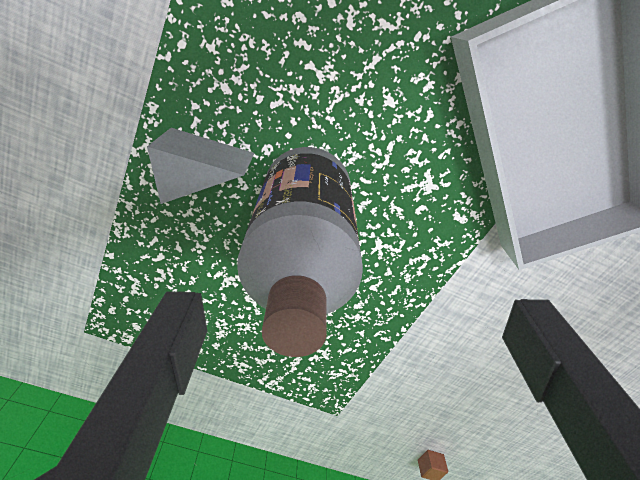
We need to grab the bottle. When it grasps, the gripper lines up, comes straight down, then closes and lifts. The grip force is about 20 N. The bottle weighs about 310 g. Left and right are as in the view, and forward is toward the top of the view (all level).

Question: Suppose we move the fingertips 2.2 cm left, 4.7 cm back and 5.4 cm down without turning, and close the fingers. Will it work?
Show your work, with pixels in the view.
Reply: Open fingertips: (203, 313) and (383, 317)
Their height above the table: 15.2 cm
Way in: clear.
The fingers overlap it by 0.6 cm from their tips.
Width at the pads: 2.7 cm
Once gripped, the pads press on it head-on.
Weight: about 310 g
Center of mass: (303, 229), 0.5 cm horizontally from the middle of where it's gripped
The pads can hold that.
Answer: Yes

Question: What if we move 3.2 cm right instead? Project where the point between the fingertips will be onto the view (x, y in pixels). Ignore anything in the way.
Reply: (481, 316)

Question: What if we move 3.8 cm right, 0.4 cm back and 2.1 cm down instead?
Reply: (472, 280)

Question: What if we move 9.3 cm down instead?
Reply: (342, 180)

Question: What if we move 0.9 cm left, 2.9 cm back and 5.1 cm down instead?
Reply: (322, 284)

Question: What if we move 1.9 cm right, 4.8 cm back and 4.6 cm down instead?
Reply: (388, 330)

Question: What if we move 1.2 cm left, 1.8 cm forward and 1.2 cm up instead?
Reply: (309, 286)
